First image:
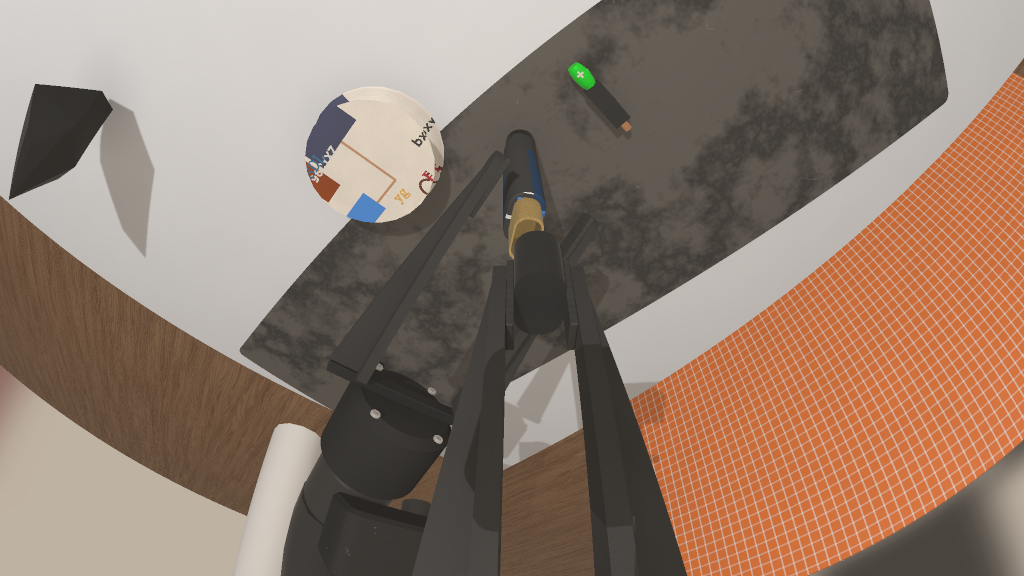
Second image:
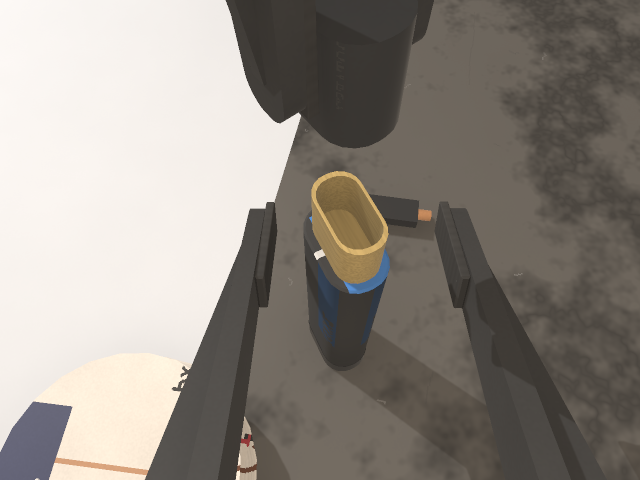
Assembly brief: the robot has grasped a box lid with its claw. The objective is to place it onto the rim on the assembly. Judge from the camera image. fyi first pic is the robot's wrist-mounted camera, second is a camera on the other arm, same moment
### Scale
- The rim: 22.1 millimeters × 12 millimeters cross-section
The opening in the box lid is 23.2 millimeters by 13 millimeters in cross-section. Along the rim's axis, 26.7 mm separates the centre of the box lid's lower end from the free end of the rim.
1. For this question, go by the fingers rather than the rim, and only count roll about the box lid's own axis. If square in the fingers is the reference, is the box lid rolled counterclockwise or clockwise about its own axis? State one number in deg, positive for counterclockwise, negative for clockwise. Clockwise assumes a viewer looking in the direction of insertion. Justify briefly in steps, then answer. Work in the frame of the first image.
Across its leading end, its midline runs from [514, 261] to [559, 261]
Square in the fingers, that would run from [514, 261] to [559, 261]
So it's rolled about 0°
Answer: 0

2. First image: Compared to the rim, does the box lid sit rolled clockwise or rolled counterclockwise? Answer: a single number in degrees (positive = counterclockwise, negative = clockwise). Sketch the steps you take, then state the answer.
Across its leading end, its midline runs from [514, 261] to [559, 261]
Matched to the rim, that would run from [514, 258] to [558, 265]
So it's rolled about 11° counterclockwise
Answer: 11

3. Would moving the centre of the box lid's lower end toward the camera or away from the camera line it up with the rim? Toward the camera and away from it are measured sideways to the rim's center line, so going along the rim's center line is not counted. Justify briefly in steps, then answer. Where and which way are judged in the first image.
The first image: leading end at [536, 261], rim at [526, 240]
The second image: leading end at [335, 95], rim at [348, 211]
Let g be the gap along the axis, d the offset away from the first image's camera, and s the offset to the right in the first image
s ≈ 3.2 mm
In the first image it looks 7.7 mm out along the axis: 0.56 g + 0.83 d - 0.01 s = 7.7
In the second image it looks 20.6 mm out along the axis: 0.51 g - 0.57 d + 0.65 s = 20.6
Solving: g = 26.6 mm, d = -8.7 mm
Answer: away
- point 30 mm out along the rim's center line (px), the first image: [529, 287]
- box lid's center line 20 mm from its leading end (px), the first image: [539, 300]
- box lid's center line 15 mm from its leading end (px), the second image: [336, 27]
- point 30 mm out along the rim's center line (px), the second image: [358, 119]
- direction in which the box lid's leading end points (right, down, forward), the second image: [0.04, 0.45, 0.89]
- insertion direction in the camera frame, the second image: [0.01, 0.46, 0.89]
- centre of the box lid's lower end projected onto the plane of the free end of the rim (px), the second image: [332, 179]
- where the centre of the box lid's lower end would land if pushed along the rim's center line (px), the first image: [532, 221]

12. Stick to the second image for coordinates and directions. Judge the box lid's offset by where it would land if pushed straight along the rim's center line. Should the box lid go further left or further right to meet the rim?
right

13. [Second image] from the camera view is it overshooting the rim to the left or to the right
to the left
